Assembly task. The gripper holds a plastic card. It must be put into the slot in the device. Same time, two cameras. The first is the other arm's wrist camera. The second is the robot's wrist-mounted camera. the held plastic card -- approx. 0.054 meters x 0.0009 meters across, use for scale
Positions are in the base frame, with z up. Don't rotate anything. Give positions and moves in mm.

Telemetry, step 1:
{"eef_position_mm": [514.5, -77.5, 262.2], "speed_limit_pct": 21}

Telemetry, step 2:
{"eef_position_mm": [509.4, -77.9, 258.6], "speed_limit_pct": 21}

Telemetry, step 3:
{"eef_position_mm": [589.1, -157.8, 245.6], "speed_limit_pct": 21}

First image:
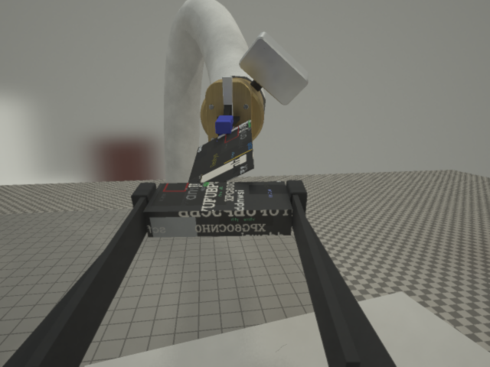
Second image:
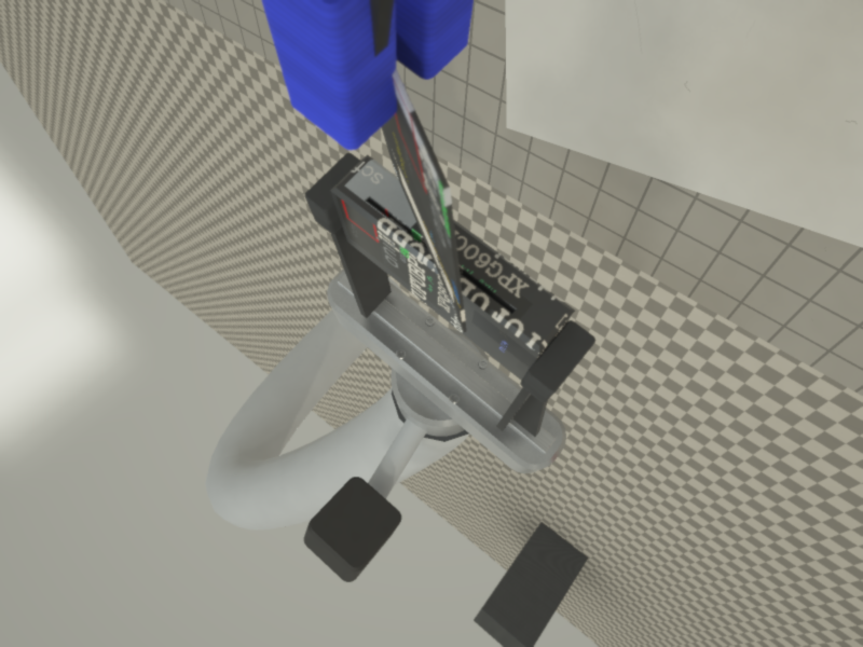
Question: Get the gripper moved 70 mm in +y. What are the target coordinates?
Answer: [589.1, -87.8, 245.6]

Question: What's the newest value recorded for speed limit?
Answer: 21%
